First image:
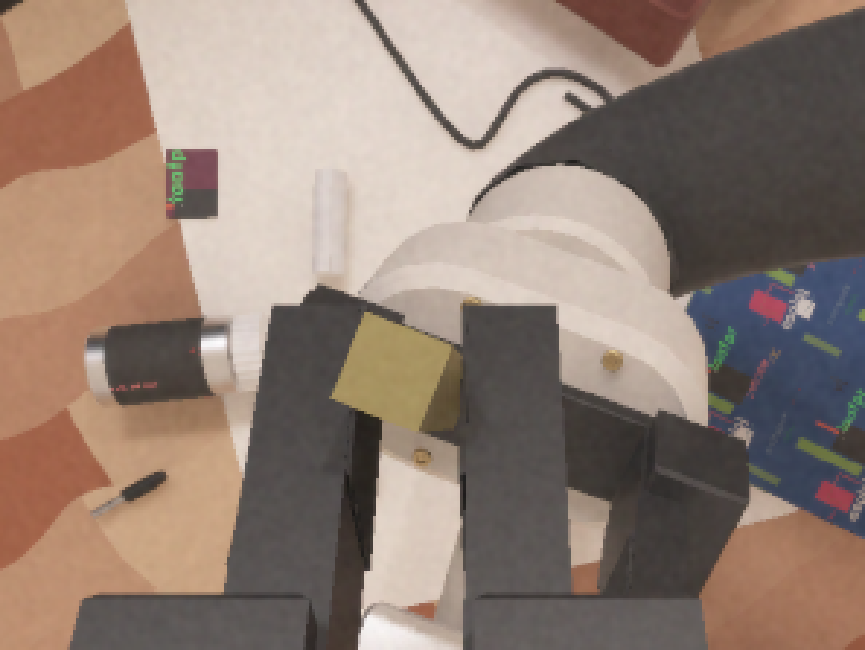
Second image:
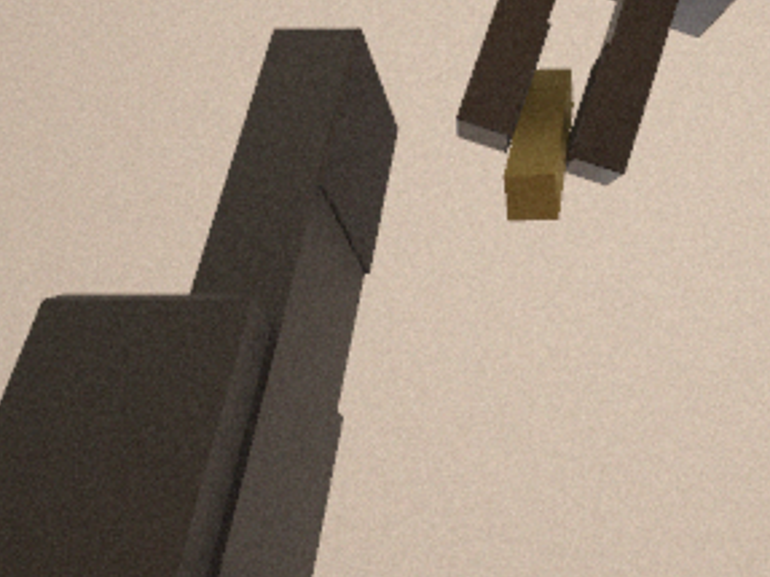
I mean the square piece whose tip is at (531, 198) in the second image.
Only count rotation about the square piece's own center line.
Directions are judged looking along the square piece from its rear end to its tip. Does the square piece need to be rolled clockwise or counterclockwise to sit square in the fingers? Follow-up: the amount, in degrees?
Counterclockwise, 22 deg
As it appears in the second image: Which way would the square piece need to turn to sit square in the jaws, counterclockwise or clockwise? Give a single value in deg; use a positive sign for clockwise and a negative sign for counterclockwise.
22
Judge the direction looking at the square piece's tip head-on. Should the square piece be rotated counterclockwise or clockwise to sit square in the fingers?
Clockwise
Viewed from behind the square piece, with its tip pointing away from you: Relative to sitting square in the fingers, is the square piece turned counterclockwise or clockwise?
Clockwise
